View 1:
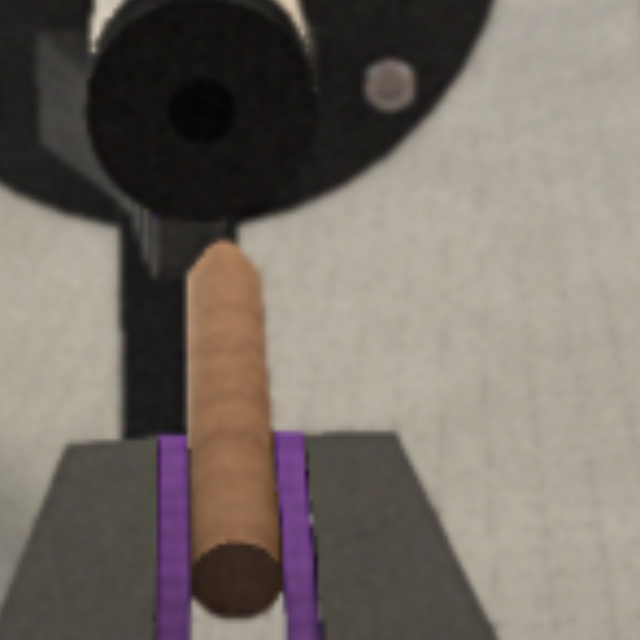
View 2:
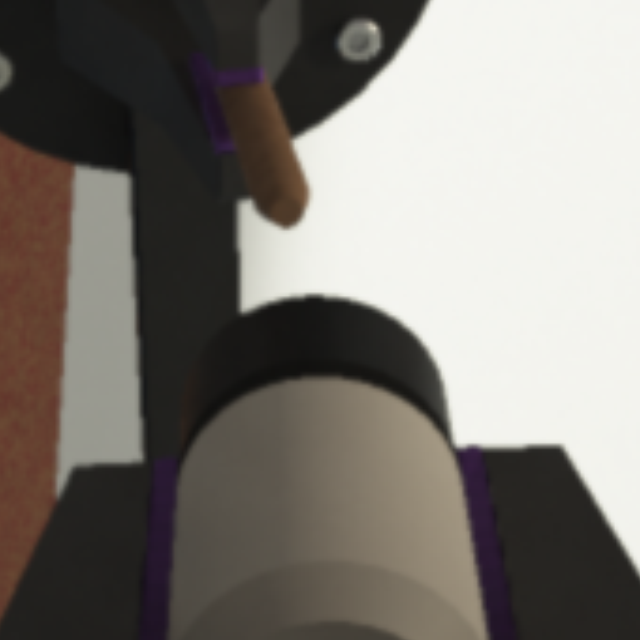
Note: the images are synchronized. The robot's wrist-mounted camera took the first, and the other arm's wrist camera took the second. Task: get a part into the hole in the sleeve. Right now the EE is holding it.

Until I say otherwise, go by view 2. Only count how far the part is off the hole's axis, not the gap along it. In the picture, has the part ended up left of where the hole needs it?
Yes
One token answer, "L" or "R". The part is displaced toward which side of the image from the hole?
L
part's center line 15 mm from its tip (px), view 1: [230, 415]
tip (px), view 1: [223, 260]
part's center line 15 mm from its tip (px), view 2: [256, 124]
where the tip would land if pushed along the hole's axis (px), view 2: [294, 401]
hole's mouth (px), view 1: [202, 111]
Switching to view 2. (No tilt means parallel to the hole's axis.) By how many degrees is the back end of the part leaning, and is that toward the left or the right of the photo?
8.7°, toward the left.
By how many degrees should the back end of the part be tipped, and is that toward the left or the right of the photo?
8.7°, toward the right.
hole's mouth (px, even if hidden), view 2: [314, 411]
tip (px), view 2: [287, 213]
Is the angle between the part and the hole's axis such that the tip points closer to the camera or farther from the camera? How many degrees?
0.6° closer
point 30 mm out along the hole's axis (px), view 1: [212, 289]
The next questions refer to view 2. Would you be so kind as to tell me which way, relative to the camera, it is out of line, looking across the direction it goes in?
Toward the camera
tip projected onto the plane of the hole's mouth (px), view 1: [213, 128]
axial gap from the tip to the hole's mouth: 23 mm
